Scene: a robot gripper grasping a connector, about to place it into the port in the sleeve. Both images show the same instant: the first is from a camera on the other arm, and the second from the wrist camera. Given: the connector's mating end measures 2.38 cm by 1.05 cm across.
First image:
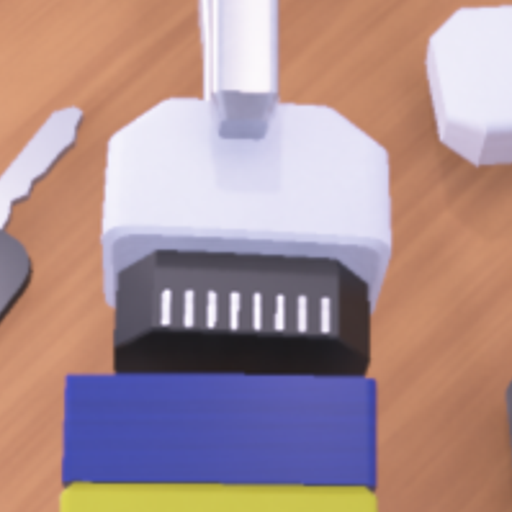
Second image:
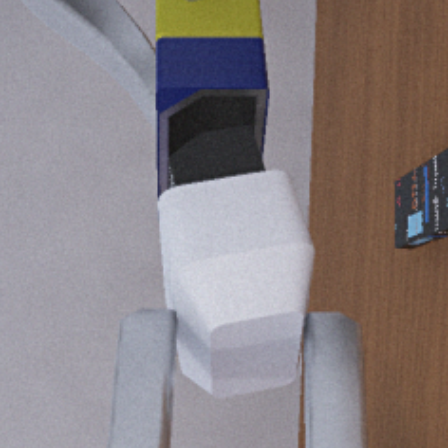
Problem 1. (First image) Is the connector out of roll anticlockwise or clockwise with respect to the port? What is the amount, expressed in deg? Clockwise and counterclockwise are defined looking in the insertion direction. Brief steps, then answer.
Across its leading end, its midline runs from x=112, y=355 to x=369, y=367
Matched to the port, that would run from x=113, y=357 to x=370, y=364
So it's rolled about 2° anticlockwise
Final answer: Anticlockwise, 2°
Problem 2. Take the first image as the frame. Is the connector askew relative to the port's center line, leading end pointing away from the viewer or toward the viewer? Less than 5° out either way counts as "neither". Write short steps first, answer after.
Leading end at x=241, y=360
20 mm back along its center line: x=245, y=182
If it were straight, that would be at x=243, y=165
The difference has a component of 14.8 px away from the viewer
At about 4.3 px/mm, that's 14.8 / 4.3 = 3.4 mm
Its rear end leans asin(3.4 / 20) = 10° that way, so its leading end points toward the viewer
Final answer: Toward
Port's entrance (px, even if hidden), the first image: x=220, y=396
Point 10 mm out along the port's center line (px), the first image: x=221, y=294
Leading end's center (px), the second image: x=209, y=190
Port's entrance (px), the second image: x=209, y=160
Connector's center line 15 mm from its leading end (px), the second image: x=234, y=281
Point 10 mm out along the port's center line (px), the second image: x=212, y=219
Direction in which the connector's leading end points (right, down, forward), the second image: [-0.22, -0.85, 0.49]
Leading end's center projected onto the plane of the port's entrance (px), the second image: x=208, y=170
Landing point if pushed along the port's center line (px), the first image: x=241, y=396
